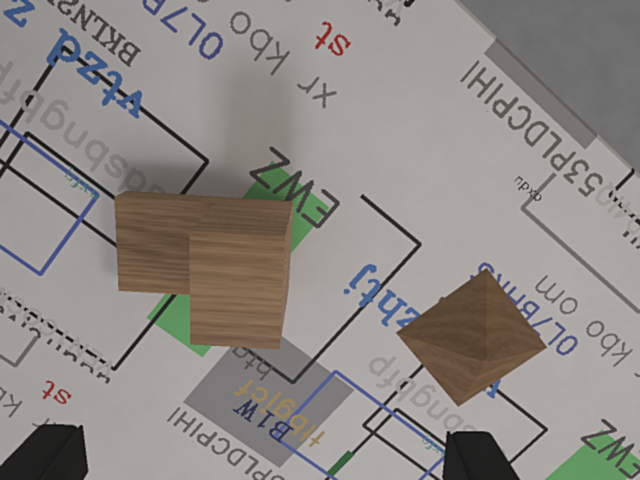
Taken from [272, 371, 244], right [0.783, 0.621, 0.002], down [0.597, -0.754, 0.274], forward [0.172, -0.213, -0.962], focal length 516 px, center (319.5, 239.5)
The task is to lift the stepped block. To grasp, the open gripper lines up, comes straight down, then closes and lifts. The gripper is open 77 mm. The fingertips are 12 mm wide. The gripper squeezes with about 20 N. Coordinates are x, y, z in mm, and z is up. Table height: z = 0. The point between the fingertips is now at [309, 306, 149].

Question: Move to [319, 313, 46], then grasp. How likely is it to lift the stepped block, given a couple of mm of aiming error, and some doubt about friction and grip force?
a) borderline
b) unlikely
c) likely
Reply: b
